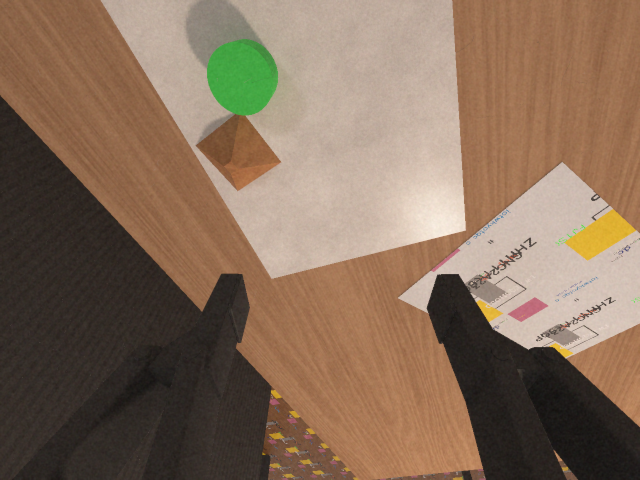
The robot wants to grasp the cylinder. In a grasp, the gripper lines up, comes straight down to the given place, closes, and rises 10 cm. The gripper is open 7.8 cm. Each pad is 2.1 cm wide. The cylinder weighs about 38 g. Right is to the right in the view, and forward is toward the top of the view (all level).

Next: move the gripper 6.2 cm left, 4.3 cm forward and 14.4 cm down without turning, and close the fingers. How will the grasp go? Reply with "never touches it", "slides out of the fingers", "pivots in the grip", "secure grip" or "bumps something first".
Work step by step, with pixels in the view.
Open fingertips: [192, 101] and [300, 101]
Their height above the table: 1.8 cm
Way in: clear.
The fingers overlap it by 1.1 cm from their tips.
Width at the pads: 4.1 cm
Once gripped, the pads press on it about 10° from head-on.
Weight: about 38 g
Center of mass: [244, 77], 1.4 cm horizontally from the middle of where it's gripped
The pads can hold that.
Answer: secure grip
